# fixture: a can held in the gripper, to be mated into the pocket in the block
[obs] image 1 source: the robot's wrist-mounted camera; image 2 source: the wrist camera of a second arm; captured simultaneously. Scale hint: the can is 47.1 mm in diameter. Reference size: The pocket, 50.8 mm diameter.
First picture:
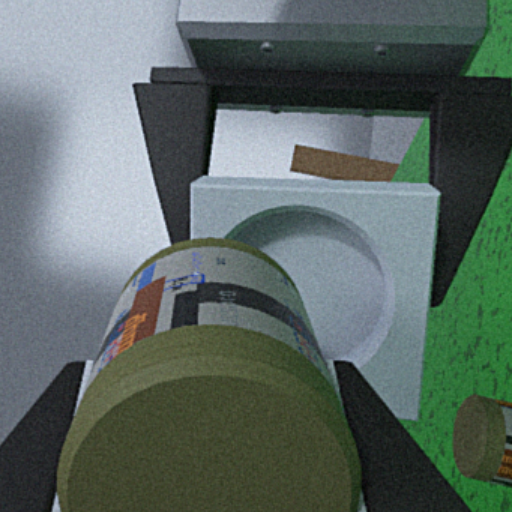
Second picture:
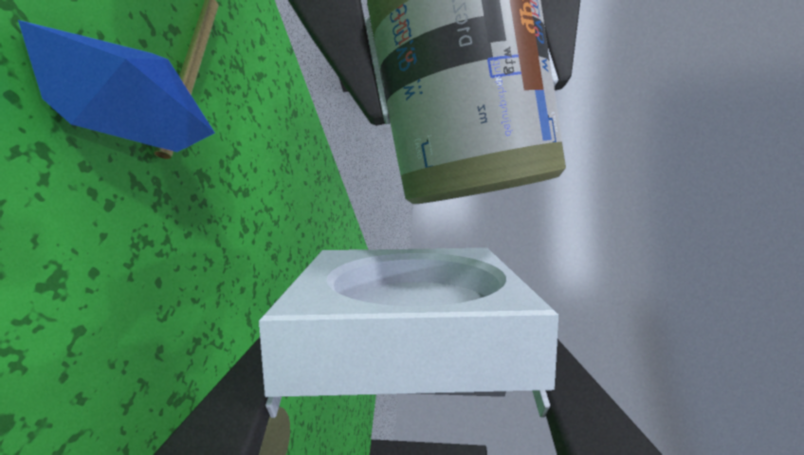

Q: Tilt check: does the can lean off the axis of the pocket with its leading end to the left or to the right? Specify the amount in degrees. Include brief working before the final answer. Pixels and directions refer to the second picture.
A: Leading end at [483, 190]
50 mm back along its center line: [453, 19]
If it were straight, that would be at [487, 10]
The difference has a component of 33.6 px to the left
At about 3.57 px/mm, that's 33.6 / 3.57 = 9.4 mm
Its tail end leans asin(9.4 / 50) = 11° that way, so its leading end points to the right
Final answer: Right, 11 degrees
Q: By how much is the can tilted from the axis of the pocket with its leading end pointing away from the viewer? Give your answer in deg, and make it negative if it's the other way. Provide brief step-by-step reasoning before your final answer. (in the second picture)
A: If it were straight, the can would be seen about 86° from end-on
It's seen about 88° from end-on
Its tail end leans 88 - 86 = 2° away from the viewer, so its leading end points toward the viewer
Final answer: -2
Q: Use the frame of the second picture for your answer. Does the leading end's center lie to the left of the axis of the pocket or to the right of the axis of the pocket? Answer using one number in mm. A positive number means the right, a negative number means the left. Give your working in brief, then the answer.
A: Leading end at [483, 190], pocket at [416, 273]
Gap along the axis ≈ 25.7 mm
Pushed straight in, it lands at [481, 272]
Its miss has a component of 65.3 px to the right
Scale that way ≈ 3.22 px/mm
Offset = 65.3 / 3.22 = 20.3 mm
Final answer: +20.3
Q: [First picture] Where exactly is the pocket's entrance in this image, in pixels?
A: [296, 299]
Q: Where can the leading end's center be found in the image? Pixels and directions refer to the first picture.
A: [210, 324]
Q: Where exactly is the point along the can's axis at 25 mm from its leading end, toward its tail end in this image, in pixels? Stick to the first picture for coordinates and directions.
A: [210, 377]
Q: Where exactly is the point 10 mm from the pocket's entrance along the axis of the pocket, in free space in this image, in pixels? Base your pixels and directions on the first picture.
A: [295, 310]
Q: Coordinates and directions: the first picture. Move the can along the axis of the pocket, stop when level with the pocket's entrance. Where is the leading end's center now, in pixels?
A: [226, 292]
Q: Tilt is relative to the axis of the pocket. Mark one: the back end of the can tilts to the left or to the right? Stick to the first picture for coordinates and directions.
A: right
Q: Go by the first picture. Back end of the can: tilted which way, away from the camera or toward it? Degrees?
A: Away from the camera, 2°
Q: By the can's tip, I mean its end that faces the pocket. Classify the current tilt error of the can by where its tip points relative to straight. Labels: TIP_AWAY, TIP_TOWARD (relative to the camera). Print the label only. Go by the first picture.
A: TIP_TOWARD
